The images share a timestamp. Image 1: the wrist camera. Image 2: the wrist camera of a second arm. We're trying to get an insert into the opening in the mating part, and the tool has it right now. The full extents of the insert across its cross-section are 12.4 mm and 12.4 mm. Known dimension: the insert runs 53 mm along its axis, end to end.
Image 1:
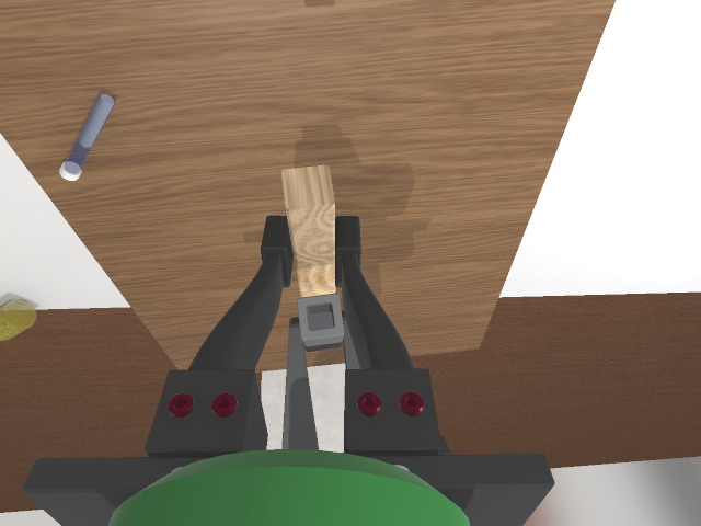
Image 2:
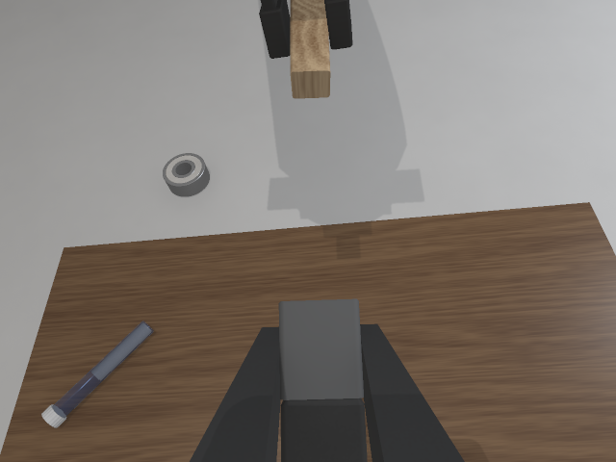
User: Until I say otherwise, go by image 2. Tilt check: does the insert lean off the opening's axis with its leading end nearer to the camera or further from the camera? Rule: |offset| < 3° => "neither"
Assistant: nearer
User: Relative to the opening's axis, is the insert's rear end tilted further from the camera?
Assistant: yes
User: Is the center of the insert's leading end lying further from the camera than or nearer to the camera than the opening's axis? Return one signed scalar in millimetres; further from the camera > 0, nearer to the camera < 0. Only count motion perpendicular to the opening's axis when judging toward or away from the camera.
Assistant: 0
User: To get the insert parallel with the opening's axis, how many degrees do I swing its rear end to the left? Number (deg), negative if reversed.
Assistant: 0
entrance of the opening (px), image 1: (320, 316)
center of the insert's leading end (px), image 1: (316, 279)
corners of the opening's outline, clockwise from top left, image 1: (305, 305), (331, 301), (335, 327), (308, 331)
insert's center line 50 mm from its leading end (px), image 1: (308, 194)
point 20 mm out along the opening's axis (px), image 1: (319, 308)
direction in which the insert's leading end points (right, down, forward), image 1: [-0.02, 0.47, 0.88]
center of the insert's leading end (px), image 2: (310, 85)
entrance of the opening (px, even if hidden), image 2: (318, 302)
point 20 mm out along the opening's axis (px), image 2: (316, 233)
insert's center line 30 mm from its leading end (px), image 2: (308, 16)
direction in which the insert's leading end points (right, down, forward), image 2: [0.02, 0.92, -0.38]
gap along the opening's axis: 68 mm
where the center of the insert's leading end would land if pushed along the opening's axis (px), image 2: (318, 302)
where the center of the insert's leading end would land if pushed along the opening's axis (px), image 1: (319, 316)
